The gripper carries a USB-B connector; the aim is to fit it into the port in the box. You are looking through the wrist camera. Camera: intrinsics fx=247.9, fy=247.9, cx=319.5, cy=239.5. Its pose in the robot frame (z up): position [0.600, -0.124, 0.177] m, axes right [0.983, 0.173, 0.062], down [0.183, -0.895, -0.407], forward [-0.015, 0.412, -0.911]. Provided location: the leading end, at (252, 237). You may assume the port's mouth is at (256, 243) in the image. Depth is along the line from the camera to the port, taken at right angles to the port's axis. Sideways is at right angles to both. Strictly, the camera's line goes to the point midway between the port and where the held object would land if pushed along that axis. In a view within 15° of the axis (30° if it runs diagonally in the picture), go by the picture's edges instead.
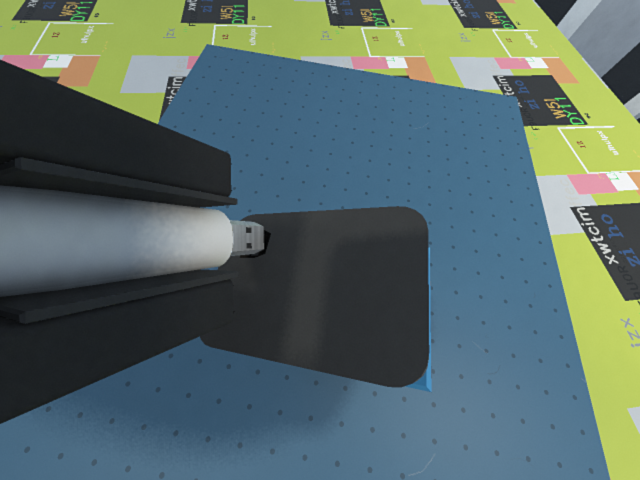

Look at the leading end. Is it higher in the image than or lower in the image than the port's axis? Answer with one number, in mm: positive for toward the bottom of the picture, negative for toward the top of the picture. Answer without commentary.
-0.5

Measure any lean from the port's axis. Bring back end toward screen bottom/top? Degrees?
Toward screen top, 24°

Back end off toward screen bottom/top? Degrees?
Toward screen bottom, 24°

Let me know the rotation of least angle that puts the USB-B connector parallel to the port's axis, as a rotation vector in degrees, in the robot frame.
[-25, 1, -12]

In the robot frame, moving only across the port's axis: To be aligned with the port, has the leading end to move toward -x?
Yes

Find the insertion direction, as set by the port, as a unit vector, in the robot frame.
[0.42, 0.00, -0.91]

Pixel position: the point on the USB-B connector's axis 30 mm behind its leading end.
(115, 239)

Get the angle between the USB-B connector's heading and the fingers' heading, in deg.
0°

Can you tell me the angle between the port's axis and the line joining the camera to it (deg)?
45°

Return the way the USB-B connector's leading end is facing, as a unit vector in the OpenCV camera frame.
[0.40, -0.02, 0.91]

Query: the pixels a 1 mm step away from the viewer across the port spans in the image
2.7

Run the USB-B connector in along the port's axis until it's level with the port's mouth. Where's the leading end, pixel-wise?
(259, 243)

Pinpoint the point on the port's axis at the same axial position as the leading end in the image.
(249, 237)
